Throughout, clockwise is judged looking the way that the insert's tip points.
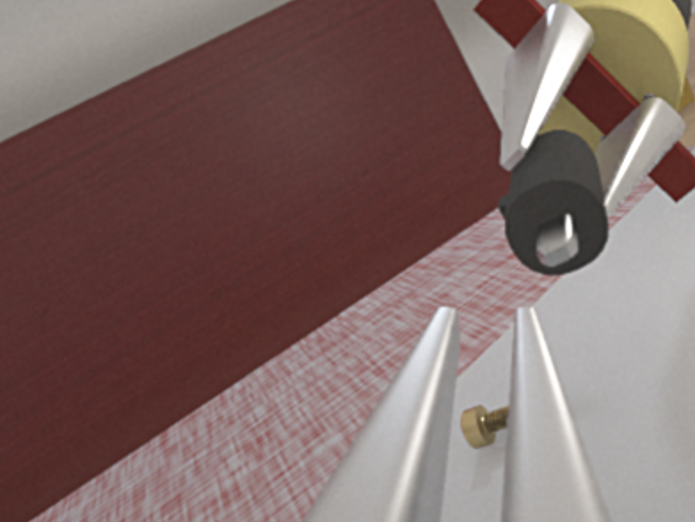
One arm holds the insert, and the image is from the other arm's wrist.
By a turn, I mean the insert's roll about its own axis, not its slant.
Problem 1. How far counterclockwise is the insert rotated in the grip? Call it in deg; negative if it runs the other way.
22
